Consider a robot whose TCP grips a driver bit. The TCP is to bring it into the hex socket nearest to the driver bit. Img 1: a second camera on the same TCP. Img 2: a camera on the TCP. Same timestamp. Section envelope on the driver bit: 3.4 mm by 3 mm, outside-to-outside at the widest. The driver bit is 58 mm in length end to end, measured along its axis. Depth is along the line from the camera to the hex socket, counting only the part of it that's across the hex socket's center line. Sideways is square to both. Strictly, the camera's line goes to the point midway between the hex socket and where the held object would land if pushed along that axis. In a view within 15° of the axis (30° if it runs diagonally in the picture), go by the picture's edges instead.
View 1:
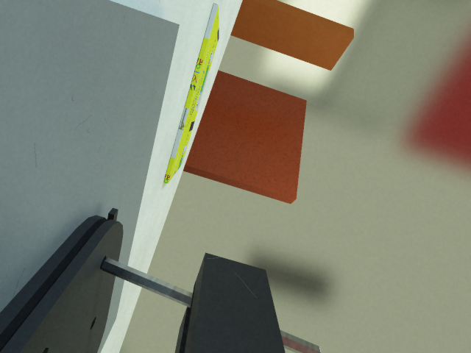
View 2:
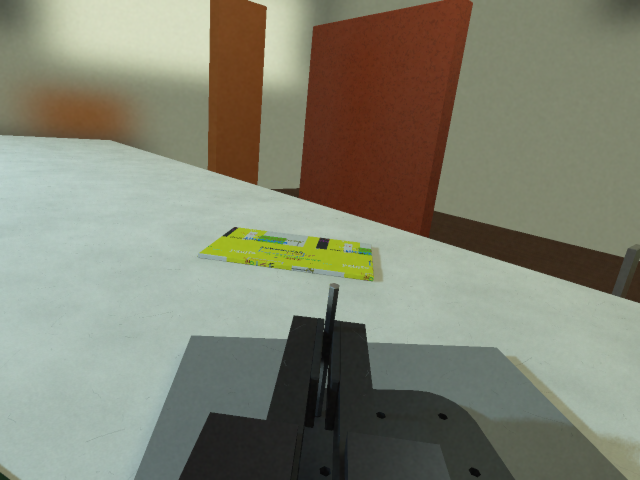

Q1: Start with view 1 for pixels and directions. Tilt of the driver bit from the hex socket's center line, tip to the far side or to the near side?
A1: Far side

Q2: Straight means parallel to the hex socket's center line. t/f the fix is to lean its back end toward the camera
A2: false

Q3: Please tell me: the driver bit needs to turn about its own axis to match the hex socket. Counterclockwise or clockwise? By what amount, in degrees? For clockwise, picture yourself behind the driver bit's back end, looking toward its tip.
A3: Unclear from this view: somewhere between 2° clockwise and 31° counterclockwise. A closer look or another angle would help.

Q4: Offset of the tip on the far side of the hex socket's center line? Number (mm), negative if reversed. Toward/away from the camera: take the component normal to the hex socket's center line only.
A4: 0.0

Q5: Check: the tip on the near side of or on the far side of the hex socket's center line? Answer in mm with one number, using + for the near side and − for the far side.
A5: 0.0
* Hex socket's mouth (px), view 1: [103, 262]
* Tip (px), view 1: [104, 263]
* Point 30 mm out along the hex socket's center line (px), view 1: [212, 292]
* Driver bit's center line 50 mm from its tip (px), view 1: [285, 340]
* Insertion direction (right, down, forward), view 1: [-0.95, -0.29, -0.08]
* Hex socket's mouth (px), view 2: [316, 413]
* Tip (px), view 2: [317, 413]
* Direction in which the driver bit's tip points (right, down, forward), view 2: [-0.08, 0.88, 0.47]
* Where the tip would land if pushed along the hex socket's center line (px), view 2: [317, 414]
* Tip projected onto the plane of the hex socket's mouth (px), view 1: [102, 263]
